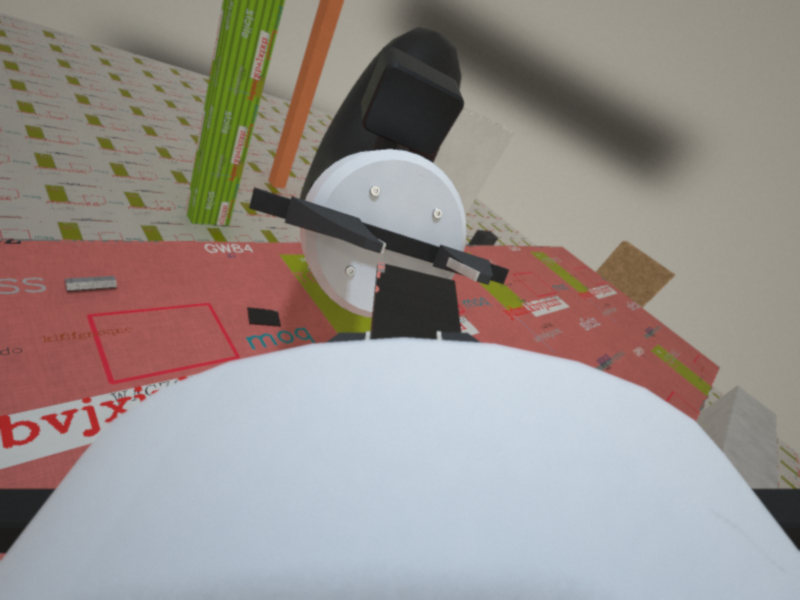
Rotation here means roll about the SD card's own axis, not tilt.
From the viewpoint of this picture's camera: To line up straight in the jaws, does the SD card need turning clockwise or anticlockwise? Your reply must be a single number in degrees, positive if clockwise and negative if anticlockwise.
-17
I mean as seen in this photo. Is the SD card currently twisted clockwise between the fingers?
Yes
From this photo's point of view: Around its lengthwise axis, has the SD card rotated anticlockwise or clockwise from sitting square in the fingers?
Clockwise
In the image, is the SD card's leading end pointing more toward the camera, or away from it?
Away
